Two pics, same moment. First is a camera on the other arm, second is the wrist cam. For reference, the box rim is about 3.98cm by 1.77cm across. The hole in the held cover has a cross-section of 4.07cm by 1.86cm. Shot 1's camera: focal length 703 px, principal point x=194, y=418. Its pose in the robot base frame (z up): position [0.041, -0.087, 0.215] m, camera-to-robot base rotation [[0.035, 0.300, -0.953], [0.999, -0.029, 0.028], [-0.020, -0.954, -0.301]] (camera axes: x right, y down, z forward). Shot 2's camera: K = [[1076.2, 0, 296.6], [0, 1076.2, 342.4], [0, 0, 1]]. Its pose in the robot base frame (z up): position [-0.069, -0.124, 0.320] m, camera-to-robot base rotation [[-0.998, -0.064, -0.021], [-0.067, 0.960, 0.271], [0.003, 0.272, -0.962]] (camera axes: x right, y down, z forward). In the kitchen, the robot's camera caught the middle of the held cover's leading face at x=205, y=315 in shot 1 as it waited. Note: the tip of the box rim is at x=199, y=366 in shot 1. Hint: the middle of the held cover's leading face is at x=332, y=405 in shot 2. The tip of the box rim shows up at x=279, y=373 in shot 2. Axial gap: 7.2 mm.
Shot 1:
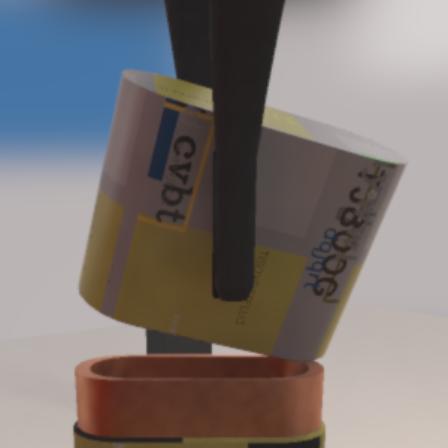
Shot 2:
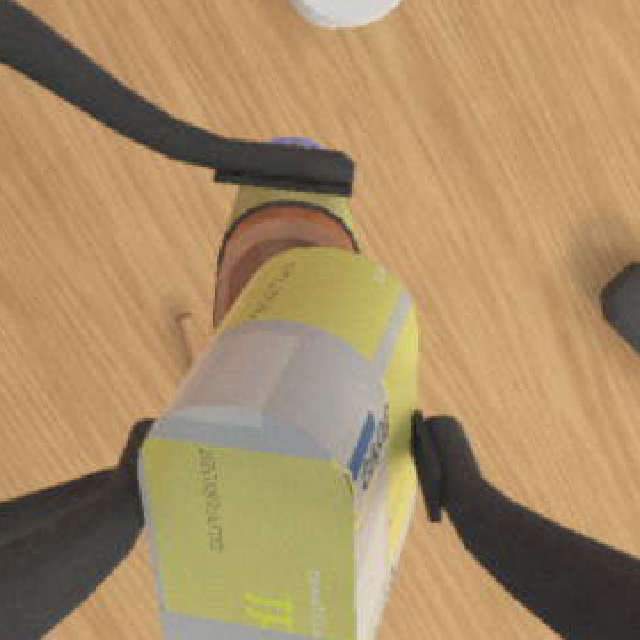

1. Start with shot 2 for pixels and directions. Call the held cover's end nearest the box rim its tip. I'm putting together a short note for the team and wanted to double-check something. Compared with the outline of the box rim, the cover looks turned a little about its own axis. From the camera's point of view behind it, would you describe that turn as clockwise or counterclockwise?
Counterclockwise

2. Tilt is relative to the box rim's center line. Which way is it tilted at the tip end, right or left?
right

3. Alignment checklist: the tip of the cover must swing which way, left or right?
left

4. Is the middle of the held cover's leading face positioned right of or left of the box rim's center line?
Right

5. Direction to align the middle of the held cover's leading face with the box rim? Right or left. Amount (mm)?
Left, 6.5 mm

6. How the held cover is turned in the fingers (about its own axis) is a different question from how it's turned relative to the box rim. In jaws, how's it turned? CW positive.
-2°

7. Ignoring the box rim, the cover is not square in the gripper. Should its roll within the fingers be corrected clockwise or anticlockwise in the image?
Clockwise

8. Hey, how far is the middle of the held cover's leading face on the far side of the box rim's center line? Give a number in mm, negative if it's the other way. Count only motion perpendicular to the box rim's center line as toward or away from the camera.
+2.0

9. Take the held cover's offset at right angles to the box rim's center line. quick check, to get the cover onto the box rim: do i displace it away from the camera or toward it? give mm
toward the camera, 2.0 mm

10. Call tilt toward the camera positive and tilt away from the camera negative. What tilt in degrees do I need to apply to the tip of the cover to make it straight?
-14°

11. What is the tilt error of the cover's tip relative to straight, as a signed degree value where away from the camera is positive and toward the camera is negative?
-14°
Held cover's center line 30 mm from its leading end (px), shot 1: x=263, y=131
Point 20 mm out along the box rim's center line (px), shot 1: x=199, y=238
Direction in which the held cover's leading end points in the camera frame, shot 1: [-0.27, 0.81, 0.52]
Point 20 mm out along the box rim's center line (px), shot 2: x=277, y=430
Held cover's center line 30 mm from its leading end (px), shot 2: x=258, y=573
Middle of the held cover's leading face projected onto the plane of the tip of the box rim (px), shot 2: x=330, y=386
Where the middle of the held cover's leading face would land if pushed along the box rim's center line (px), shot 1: x=205, y=357
